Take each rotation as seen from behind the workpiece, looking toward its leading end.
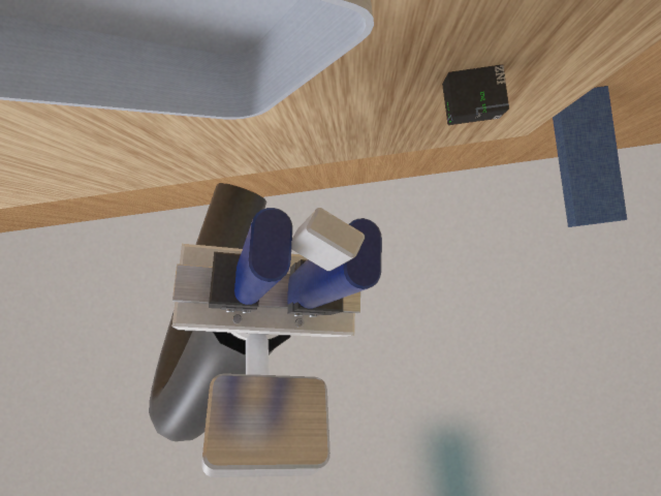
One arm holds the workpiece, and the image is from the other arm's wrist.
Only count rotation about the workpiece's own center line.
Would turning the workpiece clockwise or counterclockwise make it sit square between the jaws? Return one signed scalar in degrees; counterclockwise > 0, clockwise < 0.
-25
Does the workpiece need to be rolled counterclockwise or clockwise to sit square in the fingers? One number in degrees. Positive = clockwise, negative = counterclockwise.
25
